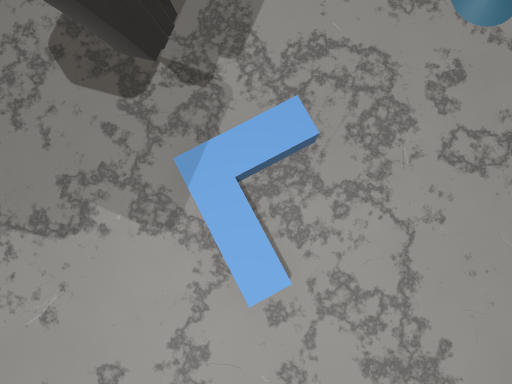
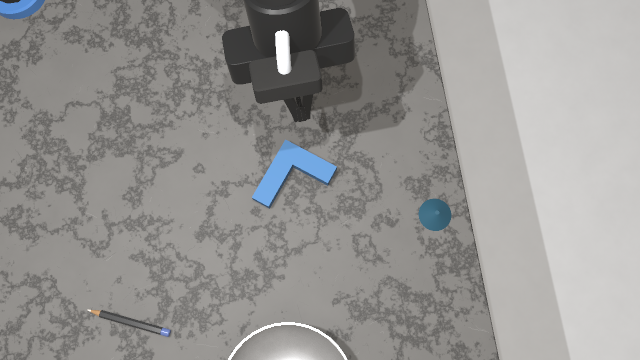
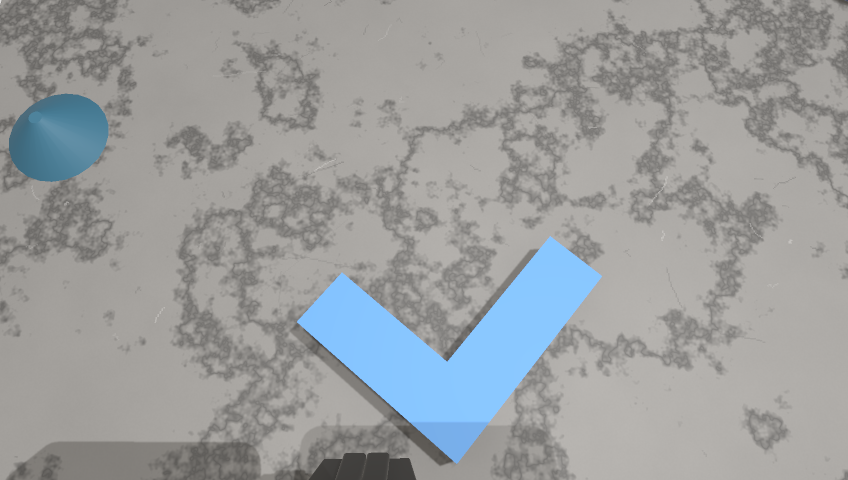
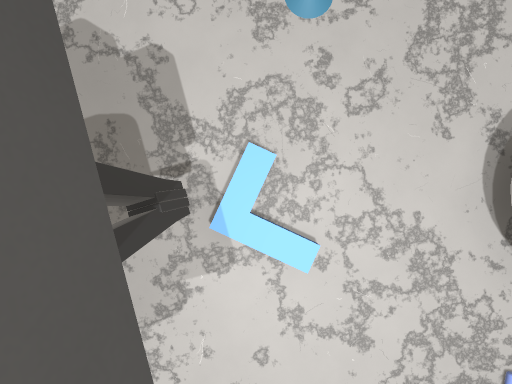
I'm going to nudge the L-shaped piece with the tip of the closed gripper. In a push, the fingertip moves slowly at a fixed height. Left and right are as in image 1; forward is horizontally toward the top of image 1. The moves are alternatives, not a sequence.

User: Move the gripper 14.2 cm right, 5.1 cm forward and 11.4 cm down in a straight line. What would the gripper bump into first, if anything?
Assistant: The table

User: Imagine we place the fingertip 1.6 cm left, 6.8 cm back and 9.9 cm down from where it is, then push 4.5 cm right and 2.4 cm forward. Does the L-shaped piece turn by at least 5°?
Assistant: No.

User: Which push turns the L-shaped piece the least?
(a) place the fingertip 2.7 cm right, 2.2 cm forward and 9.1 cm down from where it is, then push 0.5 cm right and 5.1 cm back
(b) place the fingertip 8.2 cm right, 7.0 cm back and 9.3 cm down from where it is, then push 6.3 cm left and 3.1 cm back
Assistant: (a)

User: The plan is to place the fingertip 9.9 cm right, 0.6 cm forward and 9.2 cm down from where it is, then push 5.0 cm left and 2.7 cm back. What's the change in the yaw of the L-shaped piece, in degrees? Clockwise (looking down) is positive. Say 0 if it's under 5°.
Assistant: -11

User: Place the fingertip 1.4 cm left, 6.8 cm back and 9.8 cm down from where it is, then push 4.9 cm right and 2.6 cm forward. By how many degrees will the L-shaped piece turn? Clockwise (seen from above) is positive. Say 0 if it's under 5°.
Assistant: 0

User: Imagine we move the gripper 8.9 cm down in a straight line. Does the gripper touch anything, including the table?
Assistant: No

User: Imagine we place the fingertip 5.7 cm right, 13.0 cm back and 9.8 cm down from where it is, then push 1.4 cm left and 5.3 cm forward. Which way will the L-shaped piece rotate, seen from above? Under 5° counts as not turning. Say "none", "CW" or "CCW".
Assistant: none
